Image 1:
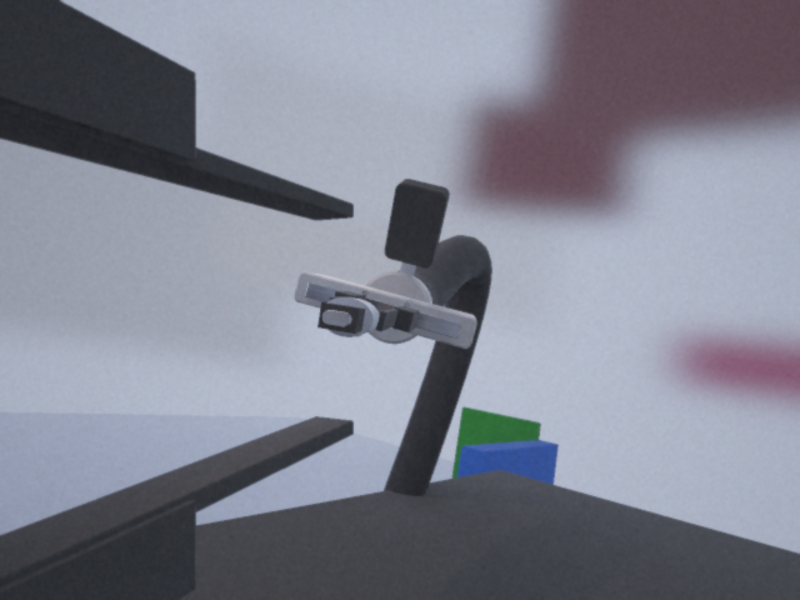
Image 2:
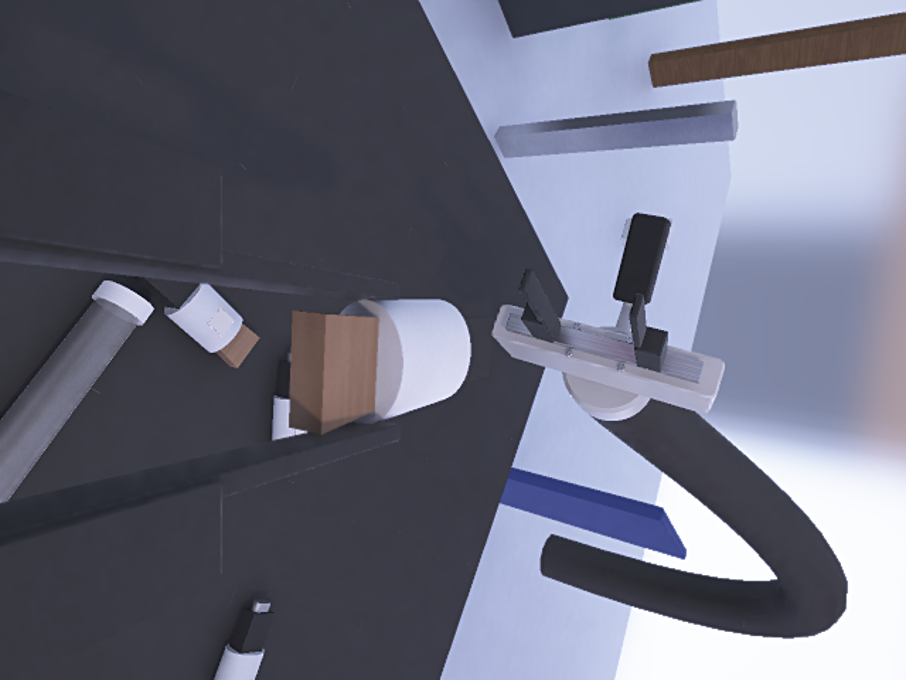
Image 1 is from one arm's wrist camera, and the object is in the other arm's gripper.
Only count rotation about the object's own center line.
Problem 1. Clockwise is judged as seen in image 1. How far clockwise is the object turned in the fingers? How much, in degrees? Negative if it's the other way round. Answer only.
-6
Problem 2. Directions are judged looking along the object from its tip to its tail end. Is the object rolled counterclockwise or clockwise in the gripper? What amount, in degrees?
Counterclockwise, 6°
